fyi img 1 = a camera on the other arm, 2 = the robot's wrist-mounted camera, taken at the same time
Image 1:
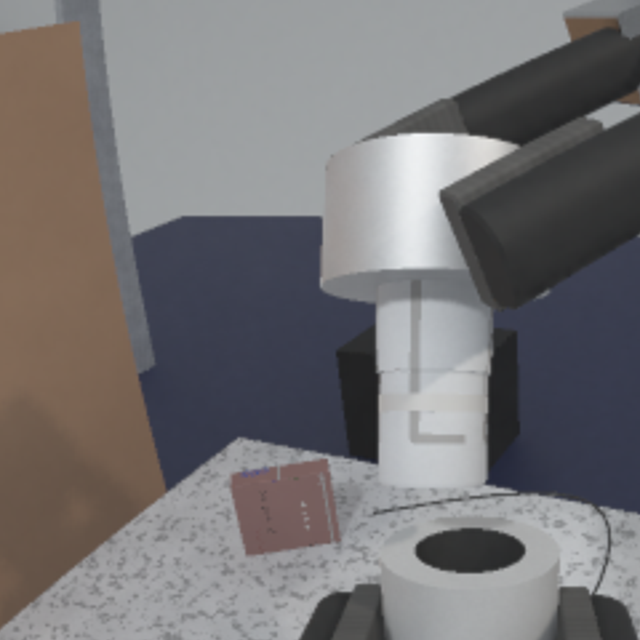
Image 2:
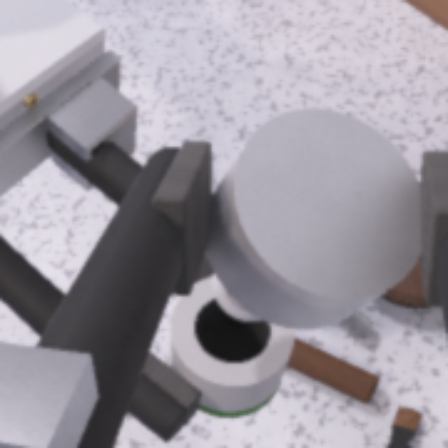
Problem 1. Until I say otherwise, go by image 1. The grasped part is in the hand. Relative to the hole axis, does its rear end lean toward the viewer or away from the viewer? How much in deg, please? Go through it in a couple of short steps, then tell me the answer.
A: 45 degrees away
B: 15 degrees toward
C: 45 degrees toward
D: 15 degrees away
If it were straight, the grasped part would be seen about 71° from end-on
It's seen about 86° from end-on
Its rear end leans 86 - 71 = 15° away from the viewer, so its leading end points toward the viewer
Answer: D
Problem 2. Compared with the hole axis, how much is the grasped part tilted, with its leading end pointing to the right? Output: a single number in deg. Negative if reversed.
-1
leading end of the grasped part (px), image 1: [432, 484]
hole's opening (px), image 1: [470, 549]
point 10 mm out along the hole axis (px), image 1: [469, 496]
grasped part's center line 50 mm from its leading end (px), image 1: [437, 198]
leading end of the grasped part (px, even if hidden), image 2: [247, 286]
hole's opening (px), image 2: [232, 328]
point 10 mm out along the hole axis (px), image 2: [235, 311]
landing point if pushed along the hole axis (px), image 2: [243, 309]
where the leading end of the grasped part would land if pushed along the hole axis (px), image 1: [433, 551]
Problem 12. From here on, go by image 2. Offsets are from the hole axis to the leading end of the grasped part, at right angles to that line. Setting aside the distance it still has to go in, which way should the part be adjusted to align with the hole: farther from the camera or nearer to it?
Nearer
